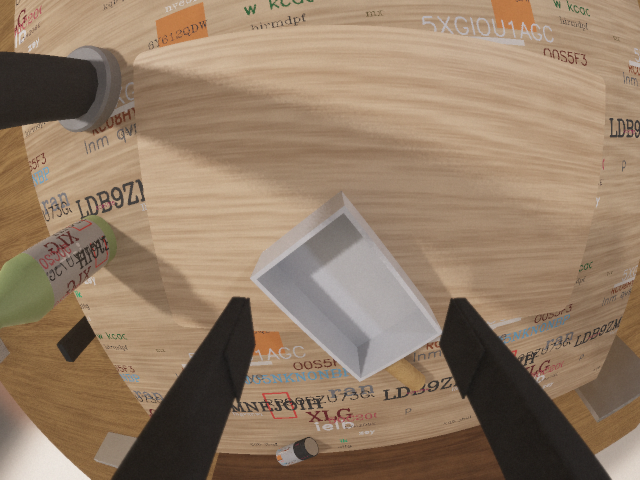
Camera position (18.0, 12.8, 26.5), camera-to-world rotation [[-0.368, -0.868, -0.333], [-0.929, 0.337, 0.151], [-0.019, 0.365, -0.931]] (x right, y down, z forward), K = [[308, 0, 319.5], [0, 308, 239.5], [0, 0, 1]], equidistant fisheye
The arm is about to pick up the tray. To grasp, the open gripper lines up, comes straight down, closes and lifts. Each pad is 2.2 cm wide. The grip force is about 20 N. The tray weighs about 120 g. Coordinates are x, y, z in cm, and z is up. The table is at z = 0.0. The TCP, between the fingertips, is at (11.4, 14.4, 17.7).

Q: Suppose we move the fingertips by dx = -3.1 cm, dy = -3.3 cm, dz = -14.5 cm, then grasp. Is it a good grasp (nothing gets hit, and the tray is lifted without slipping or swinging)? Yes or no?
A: Yes

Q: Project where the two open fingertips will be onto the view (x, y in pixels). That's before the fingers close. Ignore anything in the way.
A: (344, 231) and (428, 232)
